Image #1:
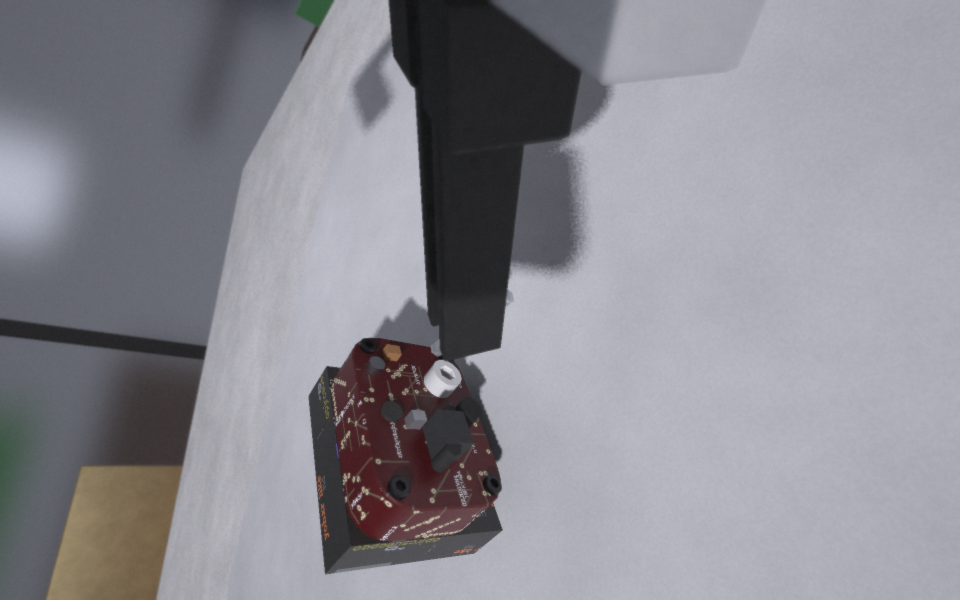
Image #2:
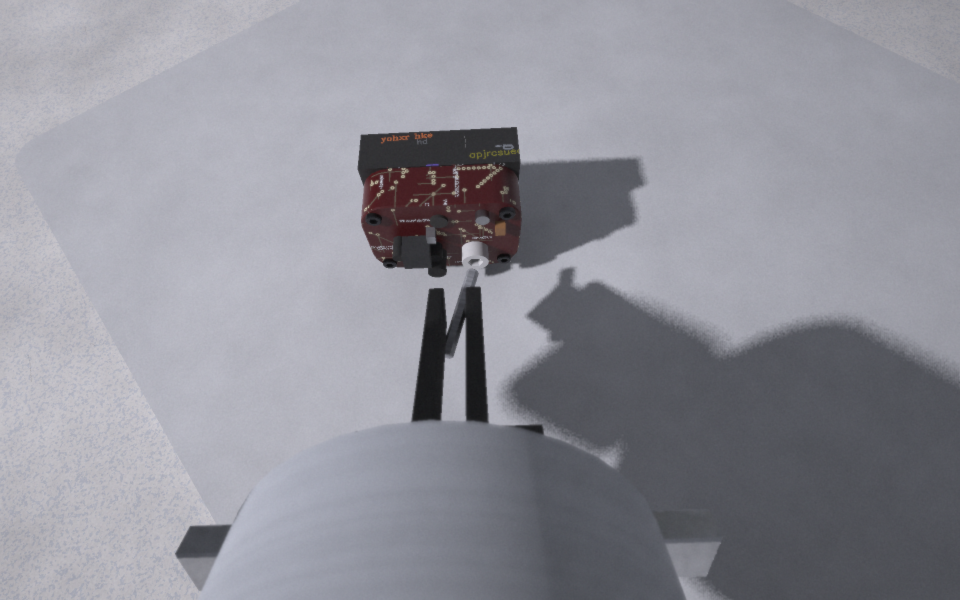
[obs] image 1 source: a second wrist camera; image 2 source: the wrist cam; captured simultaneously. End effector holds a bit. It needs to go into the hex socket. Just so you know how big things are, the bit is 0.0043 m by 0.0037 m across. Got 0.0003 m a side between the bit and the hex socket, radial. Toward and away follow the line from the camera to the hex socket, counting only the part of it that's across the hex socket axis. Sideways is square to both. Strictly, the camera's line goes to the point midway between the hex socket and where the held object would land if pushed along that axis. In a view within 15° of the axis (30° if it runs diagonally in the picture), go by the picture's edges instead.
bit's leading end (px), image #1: (436, 350)
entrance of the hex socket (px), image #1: (447, 372)
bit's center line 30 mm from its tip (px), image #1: (501, 300)
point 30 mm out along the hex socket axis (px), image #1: (502, 305)
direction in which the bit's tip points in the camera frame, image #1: [-0.57, 0.48, 0.66]
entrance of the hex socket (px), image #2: (475, 262)
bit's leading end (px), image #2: (473, 271)
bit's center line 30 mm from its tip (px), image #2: (448, 349)
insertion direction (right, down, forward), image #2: [-0.03, -0.90, 0.44]
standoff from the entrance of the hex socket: 9.5 mm
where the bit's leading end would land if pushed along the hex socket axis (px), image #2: (472, 248)
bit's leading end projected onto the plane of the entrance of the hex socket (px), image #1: (420, 371)
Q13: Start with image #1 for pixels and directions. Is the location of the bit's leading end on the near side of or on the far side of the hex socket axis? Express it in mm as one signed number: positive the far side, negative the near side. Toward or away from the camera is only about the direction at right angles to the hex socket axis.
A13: -7.7
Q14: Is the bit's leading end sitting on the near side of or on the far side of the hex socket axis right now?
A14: near side
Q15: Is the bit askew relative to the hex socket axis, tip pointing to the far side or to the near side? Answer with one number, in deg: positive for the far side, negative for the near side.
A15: 14
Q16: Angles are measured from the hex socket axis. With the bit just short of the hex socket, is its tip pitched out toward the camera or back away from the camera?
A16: Back away from the camera
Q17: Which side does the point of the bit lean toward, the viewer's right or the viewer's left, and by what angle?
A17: The viewer's left, 10°
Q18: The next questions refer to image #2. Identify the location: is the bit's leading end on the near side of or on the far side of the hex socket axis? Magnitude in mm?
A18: near side, 10.2 mm
